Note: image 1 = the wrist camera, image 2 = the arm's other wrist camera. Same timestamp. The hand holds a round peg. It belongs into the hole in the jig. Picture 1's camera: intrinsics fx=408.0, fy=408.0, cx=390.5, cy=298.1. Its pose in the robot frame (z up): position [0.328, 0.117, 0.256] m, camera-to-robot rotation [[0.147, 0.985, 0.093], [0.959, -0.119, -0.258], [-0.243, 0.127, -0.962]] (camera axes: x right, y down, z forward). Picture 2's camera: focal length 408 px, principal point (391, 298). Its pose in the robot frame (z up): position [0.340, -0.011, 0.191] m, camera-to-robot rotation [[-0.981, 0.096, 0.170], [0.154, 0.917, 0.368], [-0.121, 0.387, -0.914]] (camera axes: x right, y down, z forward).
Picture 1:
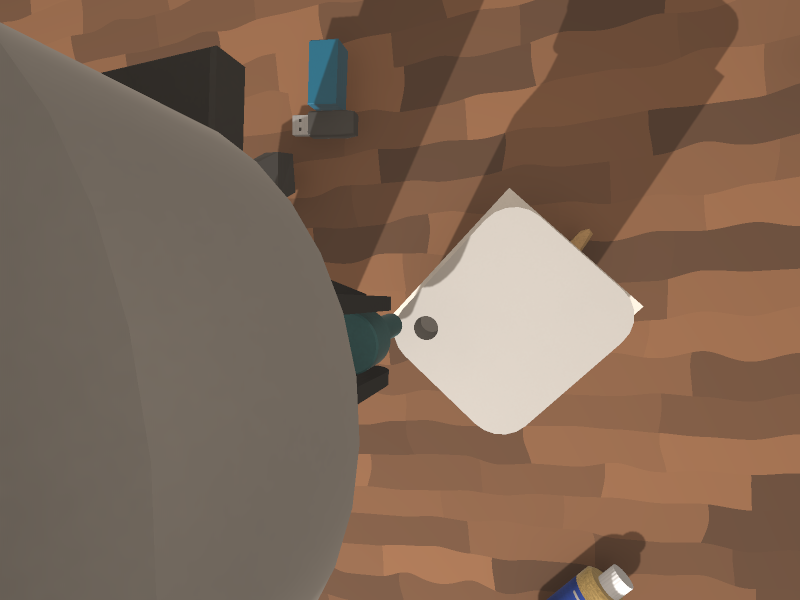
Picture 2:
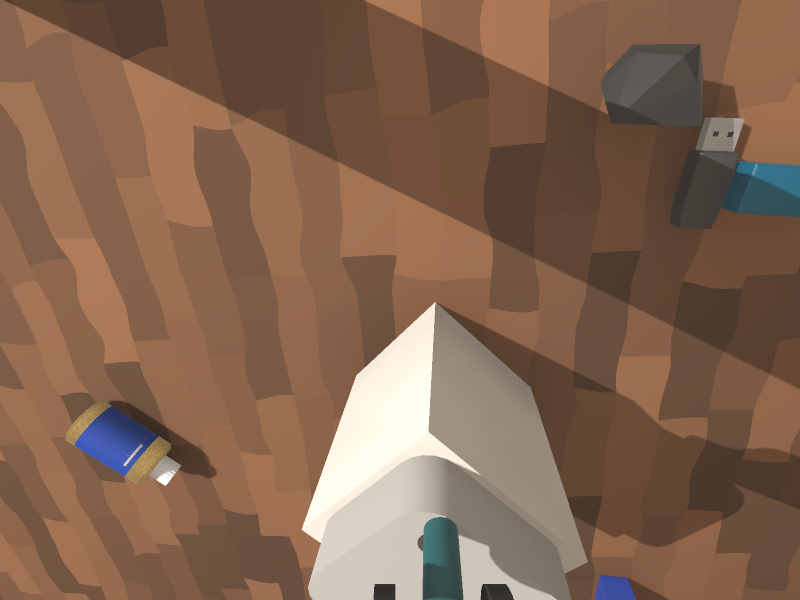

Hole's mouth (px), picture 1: (426, 328)
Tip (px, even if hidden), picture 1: (391, 324)
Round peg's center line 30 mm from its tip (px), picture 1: (354, 341)
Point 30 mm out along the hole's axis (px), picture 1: (408, 349)
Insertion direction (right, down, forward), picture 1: [0.24, -0.13, 0.96]
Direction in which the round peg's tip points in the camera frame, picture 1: [0.35, -0.09, 0.93]
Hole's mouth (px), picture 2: (433, 544)
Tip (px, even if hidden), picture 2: (440, 528)
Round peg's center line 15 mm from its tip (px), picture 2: (442, 586)
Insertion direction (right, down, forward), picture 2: [0.12, -0.39, 0.91]
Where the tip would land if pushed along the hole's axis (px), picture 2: (440, 514)
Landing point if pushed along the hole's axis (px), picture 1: (394, 322)

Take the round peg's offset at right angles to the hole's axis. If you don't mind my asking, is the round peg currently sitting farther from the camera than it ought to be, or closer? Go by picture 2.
closer

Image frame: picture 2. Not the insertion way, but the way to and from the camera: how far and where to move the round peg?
11.4 mm farther from the camera

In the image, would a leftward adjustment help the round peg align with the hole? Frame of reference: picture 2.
Yes

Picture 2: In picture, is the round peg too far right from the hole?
Yes

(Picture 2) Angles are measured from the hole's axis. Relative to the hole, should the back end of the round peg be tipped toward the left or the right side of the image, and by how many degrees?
Toward the left side, 1.9 degrees

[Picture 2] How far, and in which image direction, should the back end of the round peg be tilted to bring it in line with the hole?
1.9° to the left

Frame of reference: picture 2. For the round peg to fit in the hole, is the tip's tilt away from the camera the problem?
Yes

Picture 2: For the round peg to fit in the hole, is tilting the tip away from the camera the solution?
No

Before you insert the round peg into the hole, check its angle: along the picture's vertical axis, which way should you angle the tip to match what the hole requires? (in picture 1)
Up

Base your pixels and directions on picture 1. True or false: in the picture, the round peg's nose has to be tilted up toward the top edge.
True

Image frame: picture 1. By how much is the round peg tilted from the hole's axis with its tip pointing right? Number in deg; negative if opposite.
6.7

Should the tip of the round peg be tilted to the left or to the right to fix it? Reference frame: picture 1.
The tip should be tilted to the left.
